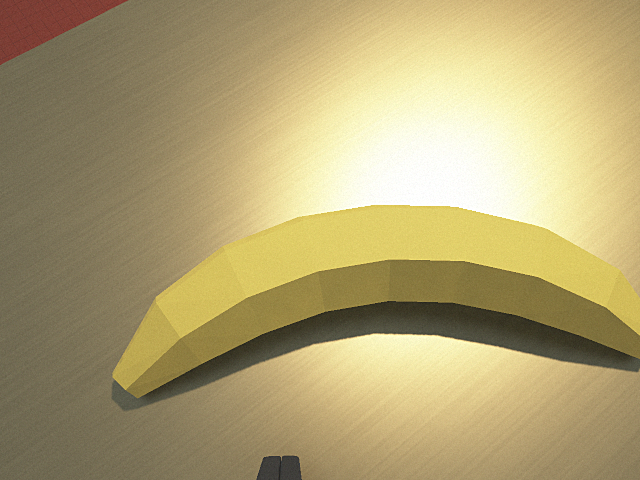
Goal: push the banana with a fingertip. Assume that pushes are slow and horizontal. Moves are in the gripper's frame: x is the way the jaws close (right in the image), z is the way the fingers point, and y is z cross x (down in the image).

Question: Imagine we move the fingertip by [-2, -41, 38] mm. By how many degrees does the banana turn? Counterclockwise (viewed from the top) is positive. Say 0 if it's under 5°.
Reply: -17
